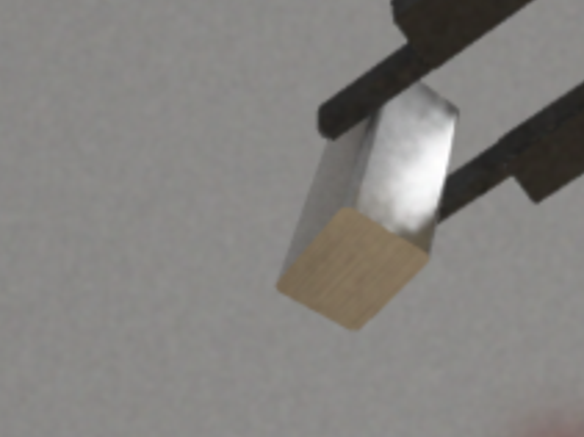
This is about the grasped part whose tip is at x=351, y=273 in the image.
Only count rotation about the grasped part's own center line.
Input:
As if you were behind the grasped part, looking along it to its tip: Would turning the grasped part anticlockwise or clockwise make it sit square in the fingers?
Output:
anticlockwise
